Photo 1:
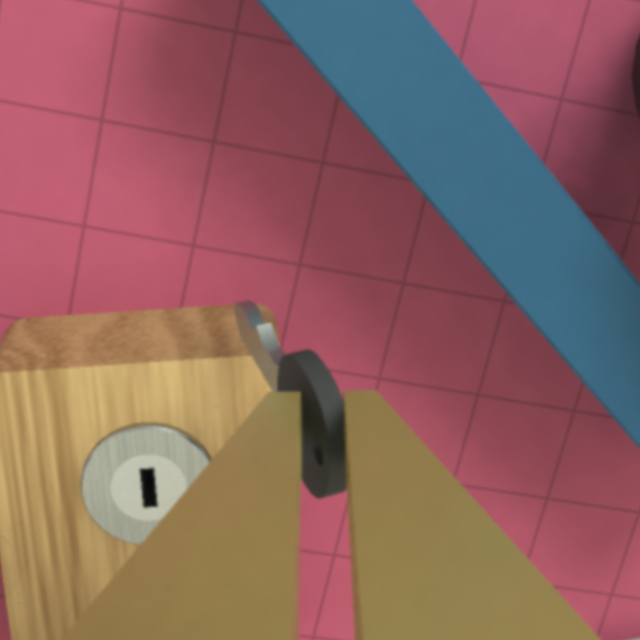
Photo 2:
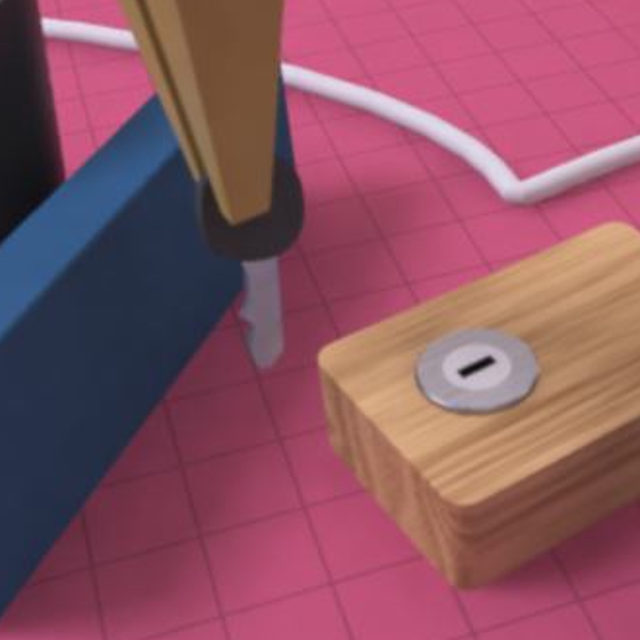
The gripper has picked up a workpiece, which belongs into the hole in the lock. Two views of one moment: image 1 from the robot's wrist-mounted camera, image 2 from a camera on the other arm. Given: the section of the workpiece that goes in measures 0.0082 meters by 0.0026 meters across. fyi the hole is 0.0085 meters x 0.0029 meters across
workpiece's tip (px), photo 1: (241, 307)
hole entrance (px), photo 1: (148, 487)
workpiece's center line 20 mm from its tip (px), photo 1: (283, 374)
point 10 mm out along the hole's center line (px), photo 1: (144, 517)
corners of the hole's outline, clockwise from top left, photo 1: (139, 468), (154, 467), (158, 506), (143, 508)
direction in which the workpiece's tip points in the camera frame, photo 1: [-0.39, -0.47, 0.79]
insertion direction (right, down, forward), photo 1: [-0.08, -0.29, 0.95]
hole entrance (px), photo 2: (476, 366)
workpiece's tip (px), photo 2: (262, 366)
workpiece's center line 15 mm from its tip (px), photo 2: (257, 293)
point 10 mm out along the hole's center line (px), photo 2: (475, 329)
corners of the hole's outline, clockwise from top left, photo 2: (455, 371), (489, 355), (497, 362), (463, 378)
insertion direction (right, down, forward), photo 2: [0.01, 0.75, 0.66]
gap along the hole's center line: 6.2 mm
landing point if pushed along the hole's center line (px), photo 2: (267, 389)
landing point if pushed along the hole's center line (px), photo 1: (241, 293)
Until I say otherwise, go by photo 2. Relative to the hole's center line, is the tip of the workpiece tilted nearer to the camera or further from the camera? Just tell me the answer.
nearer
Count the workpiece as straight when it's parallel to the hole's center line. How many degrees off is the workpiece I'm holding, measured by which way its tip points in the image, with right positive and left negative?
-3°
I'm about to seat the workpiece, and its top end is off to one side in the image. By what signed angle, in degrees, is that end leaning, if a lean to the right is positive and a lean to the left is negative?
3°
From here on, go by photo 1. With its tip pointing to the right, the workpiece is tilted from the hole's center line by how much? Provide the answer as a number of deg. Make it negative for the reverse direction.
-20
